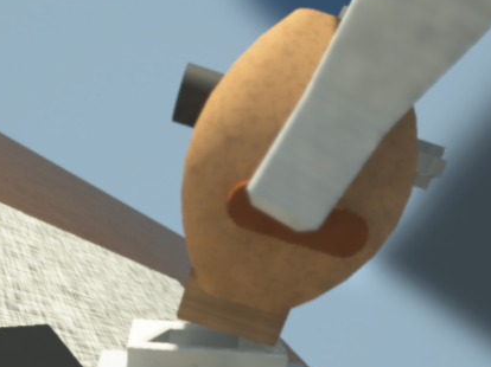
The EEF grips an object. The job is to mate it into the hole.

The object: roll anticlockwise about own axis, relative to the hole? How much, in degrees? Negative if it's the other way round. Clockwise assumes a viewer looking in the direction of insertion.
-2

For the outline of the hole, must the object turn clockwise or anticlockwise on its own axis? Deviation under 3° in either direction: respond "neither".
neither

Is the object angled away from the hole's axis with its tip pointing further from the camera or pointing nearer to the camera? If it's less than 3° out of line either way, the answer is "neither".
nearer

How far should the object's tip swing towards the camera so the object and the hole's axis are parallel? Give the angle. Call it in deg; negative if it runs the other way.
-4
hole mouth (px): (206, 336)
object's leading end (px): (224, 327)
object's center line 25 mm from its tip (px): (257, 235)
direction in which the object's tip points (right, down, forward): [-0.29, 0.92, 0.25]
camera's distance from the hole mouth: 10.6 cm
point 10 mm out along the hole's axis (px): (210, 300)
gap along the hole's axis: 2.7 mm
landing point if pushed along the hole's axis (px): (223, 337)
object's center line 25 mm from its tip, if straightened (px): (236, 232)
